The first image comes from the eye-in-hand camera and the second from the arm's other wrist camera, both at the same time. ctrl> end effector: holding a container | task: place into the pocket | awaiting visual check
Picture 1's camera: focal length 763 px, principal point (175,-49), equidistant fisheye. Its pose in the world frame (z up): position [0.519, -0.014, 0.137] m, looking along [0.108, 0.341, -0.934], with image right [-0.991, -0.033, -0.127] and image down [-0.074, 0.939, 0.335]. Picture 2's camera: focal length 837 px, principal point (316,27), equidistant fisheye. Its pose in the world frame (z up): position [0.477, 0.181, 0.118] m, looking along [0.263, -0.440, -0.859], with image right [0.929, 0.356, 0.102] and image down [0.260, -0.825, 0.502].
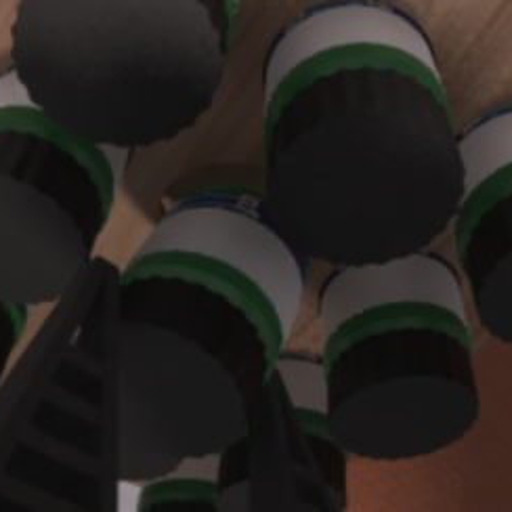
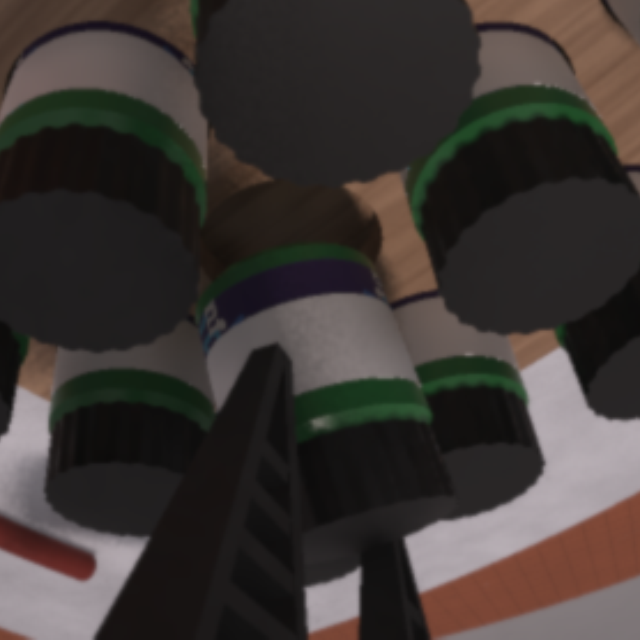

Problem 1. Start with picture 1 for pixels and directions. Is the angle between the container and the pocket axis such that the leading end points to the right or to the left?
right
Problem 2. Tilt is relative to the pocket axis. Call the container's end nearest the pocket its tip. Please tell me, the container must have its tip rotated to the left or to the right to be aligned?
To the left.
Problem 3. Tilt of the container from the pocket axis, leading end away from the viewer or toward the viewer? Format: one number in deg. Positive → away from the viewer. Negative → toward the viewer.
7.3
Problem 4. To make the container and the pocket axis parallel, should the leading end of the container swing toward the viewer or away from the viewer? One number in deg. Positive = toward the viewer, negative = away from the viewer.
7.3
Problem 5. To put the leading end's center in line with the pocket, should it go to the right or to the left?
left
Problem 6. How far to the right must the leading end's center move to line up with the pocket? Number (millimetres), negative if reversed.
-1.4
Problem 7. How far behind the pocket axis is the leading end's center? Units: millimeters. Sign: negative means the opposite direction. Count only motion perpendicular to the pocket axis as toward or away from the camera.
-1.4
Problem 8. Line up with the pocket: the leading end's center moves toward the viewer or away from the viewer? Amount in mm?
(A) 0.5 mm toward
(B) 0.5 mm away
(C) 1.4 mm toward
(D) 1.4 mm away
D
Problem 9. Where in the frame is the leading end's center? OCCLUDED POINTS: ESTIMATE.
(237,247)
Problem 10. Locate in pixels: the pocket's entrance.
(232,225)
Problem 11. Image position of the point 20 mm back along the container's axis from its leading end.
(203,307)
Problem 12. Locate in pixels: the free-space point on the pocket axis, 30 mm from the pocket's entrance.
(220,334)
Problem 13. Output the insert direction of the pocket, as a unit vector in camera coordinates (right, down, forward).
[0.13, -0.33, 0.93]
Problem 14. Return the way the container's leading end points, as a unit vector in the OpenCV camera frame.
[0.35, -0.19, 0.92]
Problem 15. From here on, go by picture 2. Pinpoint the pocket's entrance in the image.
(290,247)
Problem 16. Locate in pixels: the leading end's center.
(283,287)
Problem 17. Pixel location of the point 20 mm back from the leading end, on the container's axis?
(317,394)
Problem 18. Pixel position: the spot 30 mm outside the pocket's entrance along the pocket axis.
(307,390)
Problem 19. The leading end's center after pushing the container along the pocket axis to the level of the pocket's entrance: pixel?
(279,251)
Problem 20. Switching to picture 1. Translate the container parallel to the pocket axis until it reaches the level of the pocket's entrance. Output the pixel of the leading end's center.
(239,220)
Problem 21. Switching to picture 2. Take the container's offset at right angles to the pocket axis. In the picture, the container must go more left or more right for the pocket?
More right
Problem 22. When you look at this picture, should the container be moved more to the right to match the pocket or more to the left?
right
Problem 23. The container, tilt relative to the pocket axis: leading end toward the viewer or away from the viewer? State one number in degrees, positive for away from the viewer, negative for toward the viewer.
-12.2
